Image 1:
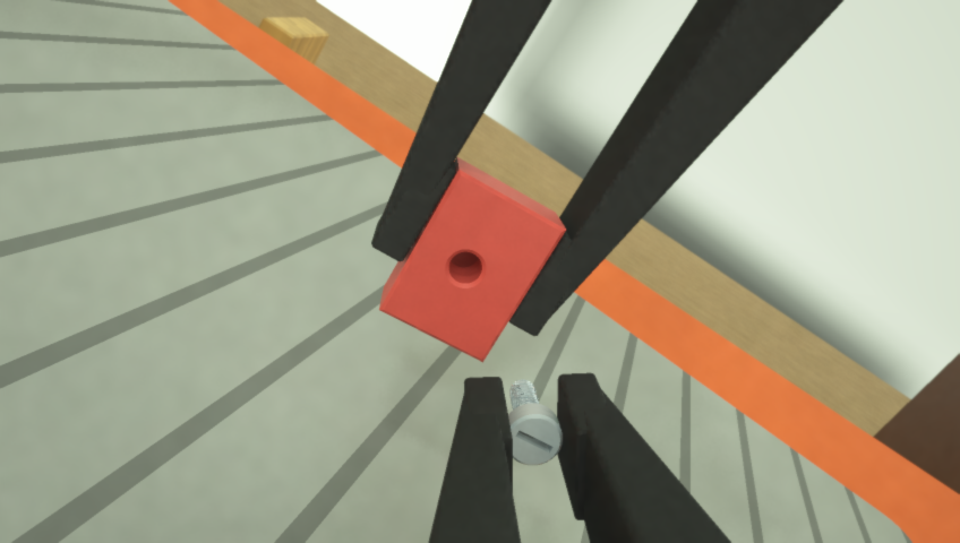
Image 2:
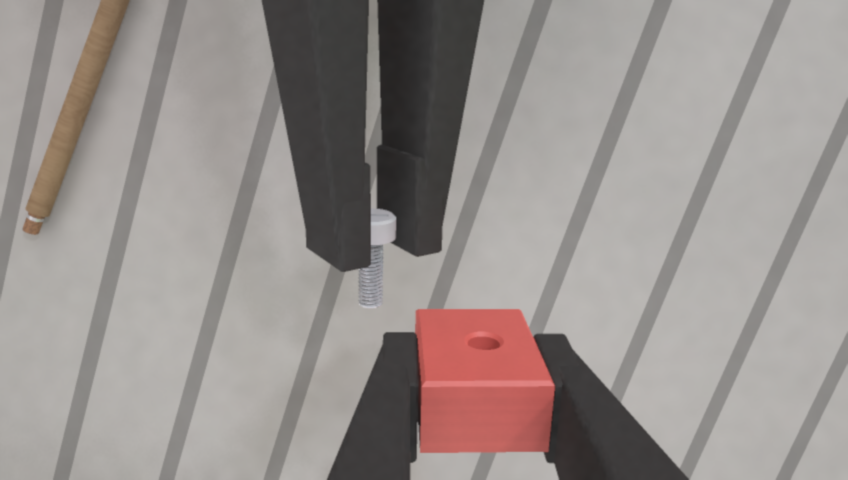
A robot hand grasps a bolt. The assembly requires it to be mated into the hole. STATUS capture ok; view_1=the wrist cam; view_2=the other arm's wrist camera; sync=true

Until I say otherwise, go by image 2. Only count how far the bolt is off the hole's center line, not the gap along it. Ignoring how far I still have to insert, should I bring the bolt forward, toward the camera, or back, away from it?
I should bring it forward.
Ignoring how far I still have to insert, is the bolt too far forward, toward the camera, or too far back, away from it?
It's too far back.
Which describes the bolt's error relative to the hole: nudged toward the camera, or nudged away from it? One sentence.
It's nudged away from the camera.
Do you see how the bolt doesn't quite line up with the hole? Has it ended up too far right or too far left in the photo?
It's ended up too far left.
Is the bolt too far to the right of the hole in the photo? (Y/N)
N
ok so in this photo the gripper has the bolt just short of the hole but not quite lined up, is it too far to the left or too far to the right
too far to the left
